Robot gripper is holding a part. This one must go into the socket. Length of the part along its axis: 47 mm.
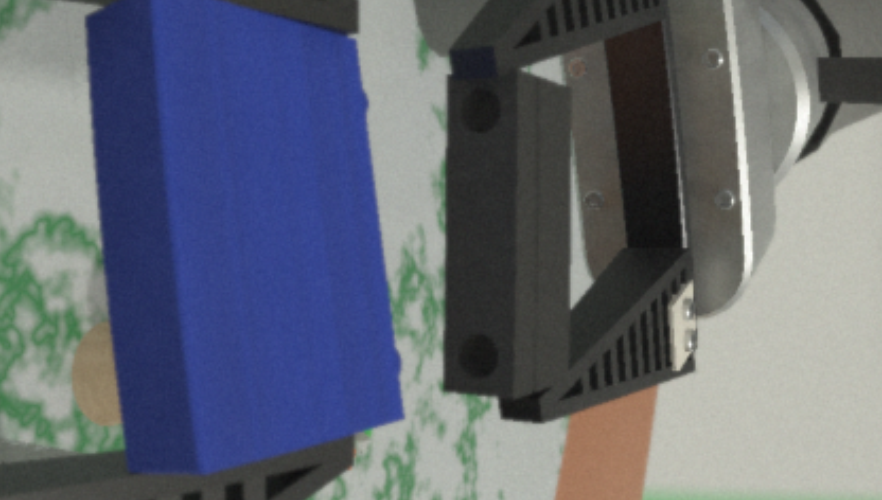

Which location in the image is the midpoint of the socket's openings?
[479, 233]
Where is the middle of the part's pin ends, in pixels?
[370, 232]
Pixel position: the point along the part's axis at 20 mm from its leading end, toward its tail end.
[285, 231]
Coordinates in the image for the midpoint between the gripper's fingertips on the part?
[336, 232]
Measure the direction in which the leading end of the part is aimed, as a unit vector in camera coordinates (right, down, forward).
[0.56, 0.01, 0.83]
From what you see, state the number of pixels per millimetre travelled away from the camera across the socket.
5.5
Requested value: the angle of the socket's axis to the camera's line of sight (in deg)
28 deg
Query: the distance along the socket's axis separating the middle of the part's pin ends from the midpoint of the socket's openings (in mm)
16.2 mm
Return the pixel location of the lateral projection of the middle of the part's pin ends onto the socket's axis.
[427, 232]
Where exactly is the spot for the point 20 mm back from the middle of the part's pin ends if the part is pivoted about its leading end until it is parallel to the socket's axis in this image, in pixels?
[285, 231]
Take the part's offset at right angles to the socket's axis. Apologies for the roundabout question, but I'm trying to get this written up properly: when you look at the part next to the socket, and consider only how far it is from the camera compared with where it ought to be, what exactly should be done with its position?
Move it closer to the camera
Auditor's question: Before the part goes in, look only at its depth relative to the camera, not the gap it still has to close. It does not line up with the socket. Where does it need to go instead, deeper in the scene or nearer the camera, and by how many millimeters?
Nearer the camera, 10.1 mm
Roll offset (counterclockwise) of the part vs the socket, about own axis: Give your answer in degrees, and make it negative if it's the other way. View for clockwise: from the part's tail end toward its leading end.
9
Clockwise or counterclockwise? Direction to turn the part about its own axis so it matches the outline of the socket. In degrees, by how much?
Clockwise, 9 deg
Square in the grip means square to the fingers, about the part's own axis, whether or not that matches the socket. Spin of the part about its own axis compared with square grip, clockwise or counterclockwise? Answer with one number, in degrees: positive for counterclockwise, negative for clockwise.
9
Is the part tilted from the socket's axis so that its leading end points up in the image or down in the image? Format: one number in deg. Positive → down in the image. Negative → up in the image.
0
